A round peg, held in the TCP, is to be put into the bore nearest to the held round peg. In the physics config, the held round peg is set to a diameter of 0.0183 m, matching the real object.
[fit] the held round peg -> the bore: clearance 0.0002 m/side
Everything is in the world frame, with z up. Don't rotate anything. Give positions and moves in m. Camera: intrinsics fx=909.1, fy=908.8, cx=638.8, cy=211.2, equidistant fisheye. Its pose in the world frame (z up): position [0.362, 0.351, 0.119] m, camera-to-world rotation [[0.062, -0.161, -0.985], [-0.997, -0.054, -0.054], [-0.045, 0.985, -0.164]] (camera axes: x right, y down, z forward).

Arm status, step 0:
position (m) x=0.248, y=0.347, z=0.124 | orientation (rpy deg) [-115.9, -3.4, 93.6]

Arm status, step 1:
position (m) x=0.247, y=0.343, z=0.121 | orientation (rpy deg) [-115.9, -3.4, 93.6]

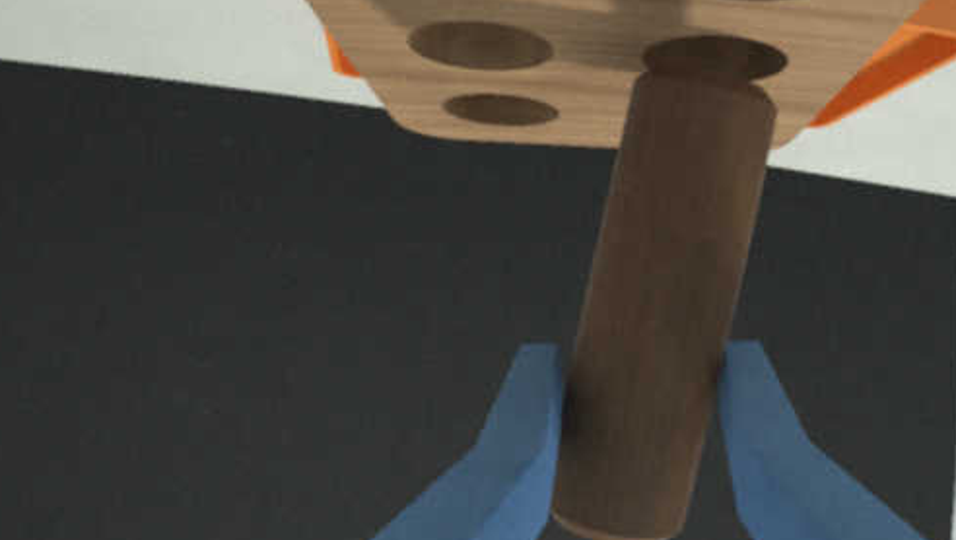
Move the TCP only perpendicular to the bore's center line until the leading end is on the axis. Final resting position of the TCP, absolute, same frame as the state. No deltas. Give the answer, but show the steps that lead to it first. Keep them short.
Now at x=0.247, y=0.343, z=0.121
Move by x=-0.001, y=-0.001, z=0.000
x: 0.247 - 0.001 = 0.246
y: 0.343 - 0.001 = 0.342
z: 0.121 + 0.000 = 0.121
Answer: x=0.246, y=0.342, z=0.121
